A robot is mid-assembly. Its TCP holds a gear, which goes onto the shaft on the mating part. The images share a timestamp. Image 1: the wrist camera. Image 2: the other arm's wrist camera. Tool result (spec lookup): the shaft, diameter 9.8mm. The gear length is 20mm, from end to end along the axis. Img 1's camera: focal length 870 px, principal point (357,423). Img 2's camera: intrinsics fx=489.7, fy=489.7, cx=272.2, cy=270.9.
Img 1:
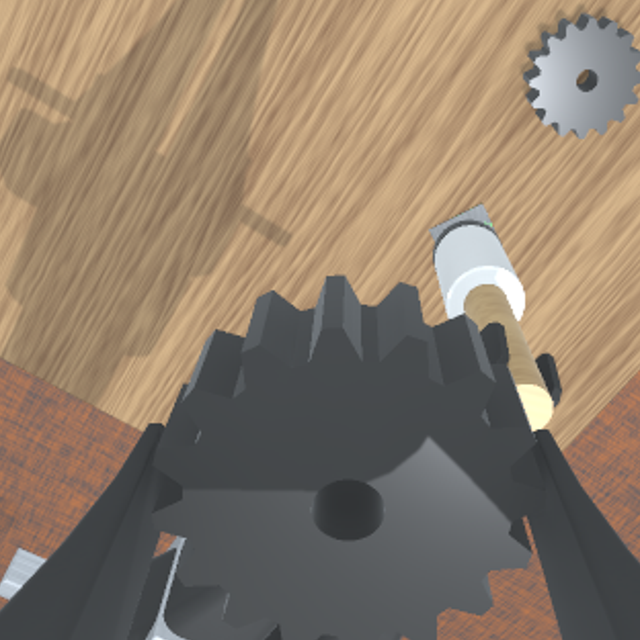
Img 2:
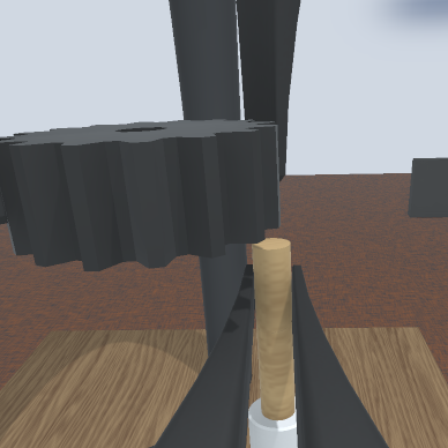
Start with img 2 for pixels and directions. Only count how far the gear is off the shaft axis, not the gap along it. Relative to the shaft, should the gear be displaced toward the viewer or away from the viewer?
Away from the viewer
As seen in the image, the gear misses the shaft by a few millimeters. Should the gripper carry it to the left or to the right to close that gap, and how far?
To the right, 26.7 mm
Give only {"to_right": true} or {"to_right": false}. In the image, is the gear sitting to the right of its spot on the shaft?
{"to_right": false}
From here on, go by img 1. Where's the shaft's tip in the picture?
(524,410)
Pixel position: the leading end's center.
(349,439)
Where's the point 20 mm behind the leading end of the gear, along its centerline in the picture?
(348,510)
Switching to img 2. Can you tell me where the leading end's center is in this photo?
(153,226)
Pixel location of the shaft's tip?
(271,243)
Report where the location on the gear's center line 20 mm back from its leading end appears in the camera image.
(141,130)
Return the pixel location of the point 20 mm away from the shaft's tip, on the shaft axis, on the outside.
(267,163)
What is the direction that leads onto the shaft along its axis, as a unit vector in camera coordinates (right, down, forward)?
[0.04, 0.94, 0.35]
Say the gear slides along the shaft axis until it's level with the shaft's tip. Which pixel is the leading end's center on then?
(159,269)
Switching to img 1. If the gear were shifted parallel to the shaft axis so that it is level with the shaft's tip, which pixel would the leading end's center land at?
(349,410)
